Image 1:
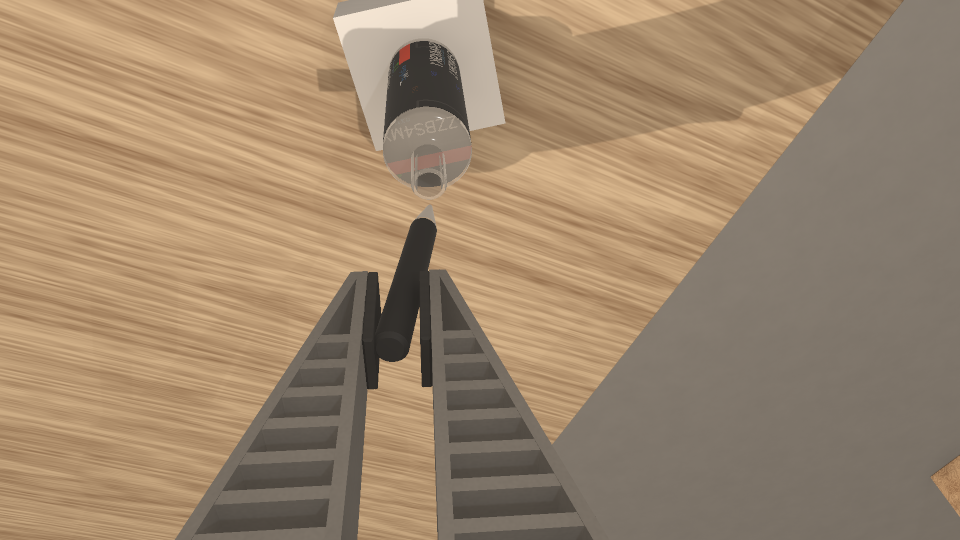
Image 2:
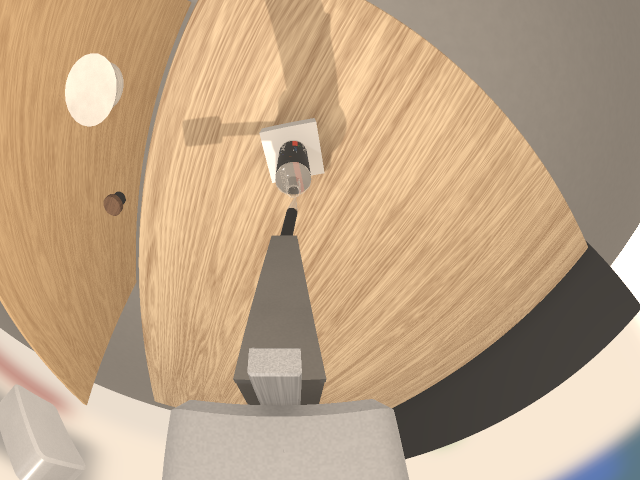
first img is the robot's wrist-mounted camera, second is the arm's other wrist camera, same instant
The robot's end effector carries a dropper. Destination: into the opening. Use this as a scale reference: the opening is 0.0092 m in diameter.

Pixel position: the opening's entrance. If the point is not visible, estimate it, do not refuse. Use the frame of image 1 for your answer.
[428, 184]
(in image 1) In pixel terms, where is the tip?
[429, 206]
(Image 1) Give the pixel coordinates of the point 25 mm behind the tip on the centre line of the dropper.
[420, 241]
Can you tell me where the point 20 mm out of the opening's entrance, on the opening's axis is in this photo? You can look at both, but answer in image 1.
[430, 217]
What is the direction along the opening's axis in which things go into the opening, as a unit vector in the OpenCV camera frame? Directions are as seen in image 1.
[-0.08, -0.60, 0.79]
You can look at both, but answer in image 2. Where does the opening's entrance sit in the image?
[293, 191]
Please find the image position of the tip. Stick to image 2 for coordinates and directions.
[295, 198]
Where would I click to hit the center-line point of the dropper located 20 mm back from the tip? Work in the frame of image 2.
[291, 214]
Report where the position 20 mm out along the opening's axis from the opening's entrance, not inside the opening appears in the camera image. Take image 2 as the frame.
[293, 203]
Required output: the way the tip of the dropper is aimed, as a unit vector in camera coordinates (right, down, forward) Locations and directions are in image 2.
[0.07, -0.69, 0.72]
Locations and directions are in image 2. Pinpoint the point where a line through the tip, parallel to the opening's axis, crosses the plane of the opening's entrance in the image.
[295, 191]
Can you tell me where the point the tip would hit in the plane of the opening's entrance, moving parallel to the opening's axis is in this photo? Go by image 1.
[429, 188]
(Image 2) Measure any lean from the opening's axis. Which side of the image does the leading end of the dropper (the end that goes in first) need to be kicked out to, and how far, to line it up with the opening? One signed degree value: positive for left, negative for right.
9°
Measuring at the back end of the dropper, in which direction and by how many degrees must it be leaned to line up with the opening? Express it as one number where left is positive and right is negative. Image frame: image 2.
-9°
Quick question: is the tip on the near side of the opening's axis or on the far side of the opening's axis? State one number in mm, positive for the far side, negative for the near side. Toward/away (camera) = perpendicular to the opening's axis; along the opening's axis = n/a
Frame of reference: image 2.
0.0
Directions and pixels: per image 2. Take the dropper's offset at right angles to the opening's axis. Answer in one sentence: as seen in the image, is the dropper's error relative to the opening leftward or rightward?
Its error is rightward.
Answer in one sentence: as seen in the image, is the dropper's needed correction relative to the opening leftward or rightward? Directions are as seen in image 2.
Its needed correction is leftward.
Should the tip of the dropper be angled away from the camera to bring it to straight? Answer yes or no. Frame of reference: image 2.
yes
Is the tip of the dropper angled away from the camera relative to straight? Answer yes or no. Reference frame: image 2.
no
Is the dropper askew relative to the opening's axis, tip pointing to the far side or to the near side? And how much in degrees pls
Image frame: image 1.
9° to the far side
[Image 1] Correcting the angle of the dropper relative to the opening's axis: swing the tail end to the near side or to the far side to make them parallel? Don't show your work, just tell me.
far side
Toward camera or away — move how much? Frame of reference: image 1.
1.4 mm toward the camera.
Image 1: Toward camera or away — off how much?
1.4 mm away from the camera.
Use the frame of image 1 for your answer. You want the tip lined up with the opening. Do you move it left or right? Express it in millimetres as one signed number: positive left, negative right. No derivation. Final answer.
0.0
